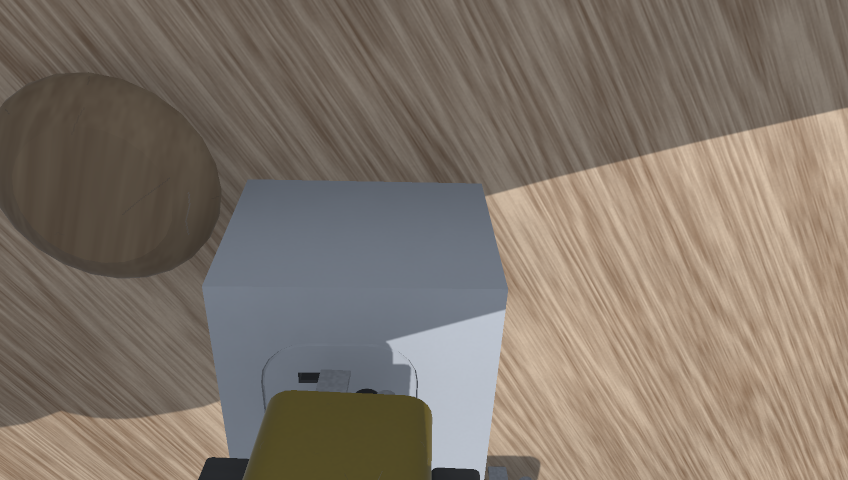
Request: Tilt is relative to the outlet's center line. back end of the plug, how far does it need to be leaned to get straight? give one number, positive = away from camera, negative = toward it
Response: +3°
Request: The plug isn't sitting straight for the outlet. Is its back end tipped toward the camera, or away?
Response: Toward
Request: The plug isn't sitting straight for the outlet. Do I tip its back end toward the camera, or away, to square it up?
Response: Away
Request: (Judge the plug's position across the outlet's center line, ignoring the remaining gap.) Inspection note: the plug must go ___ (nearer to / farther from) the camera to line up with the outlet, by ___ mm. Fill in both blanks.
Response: Farther from, 4 mm
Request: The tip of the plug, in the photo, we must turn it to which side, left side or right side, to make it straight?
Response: left
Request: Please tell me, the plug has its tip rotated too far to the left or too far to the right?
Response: Too far to the right.
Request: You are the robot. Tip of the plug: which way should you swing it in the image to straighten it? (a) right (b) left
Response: b
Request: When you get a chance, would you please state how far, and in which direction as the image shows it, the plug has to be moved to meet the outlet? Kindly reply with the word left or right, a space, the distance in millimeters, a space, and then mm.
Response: left 4 mm
